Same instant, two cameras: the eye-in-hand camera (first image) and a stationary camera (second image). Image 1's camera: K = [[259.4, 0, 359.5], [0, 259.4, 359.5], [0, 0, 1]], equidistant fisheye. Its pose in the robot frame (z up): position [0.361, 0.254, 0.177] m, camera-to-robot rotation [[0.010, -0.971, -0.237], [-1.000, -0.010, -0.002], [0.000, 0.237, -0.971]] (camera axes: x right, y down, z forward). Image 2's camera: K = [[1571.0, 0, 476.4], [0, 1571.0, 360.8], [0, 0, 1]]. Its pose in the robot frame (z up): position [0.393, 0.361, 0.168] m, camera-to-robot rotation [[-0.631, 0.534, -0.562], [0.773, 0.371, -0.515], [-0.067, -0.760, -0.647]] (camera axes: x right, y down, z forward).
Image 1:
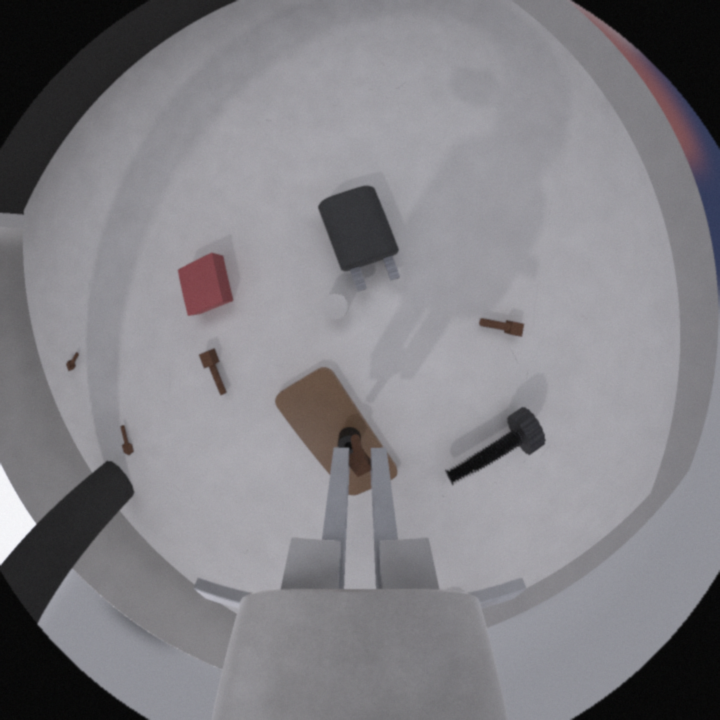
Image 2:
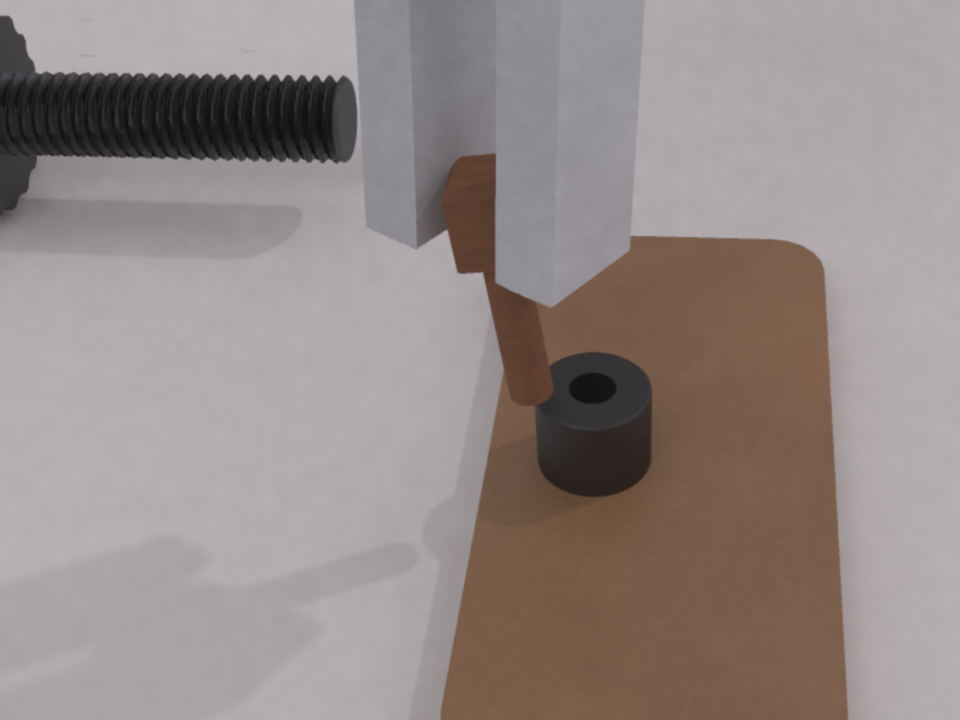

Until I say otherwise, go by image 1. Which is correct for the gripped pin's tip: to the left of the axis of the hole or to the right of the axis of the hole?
Right
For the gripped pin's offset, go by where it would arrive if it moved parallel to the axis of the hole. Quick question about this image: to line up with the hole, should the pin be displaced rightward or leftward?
It should be displaced leftward.
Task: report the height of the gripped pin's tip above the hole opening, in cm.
0.30 cm
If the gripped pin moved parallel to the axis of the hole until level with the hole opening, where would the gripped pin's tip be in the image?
[355, 436]
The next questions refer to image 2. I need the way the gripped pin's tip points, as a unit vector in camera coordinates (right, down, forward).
[0.18, 0.77, 0.61]
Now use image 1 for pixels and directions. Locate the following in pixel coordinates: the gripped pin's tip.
[355, 438]
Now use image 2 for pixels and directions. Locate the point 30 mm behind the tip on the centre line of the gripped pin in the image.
[494, 212]
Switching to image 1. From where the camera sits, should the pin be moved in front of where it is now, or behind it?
behind
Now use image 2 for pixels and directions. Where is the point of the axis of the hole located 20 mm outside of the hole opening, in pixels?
[589, 275]
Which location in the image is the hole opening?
[592, 388]
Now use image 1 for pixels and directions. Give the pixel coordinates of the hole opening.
[349, 445]
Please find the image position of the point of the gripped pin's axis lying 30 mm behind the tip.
[360, 462]
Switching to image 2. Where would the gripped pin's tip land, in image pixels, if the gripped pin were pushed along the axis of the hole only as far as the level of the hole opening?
[532, 407]
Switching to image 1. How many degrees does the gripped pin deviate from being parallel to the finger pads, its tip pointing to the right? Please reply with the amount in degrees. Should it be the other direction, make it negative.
-6
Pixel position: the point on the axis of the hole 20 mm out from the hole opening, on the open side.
[347, 462]
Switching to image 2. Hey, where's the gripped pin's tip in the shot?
[531, 391]
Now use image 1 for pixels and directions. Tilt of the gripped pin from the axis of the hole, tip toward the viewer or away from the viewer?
Away
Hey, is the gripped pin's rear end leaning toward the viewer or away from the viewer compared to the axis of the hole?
Toward
